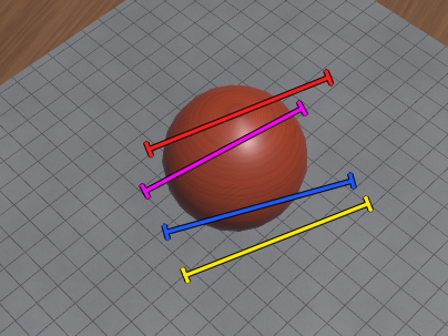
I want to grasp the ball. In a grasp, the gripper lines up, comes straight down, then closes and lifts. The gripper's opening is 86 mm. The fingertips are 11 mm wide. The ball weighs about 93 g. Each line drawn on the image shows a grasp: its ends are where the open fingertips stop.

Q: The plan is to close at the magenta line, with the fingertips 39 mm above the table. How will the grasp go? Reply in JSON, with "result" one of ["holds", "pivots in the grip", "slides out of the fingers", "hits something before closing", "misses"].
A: {"result": "holds"}
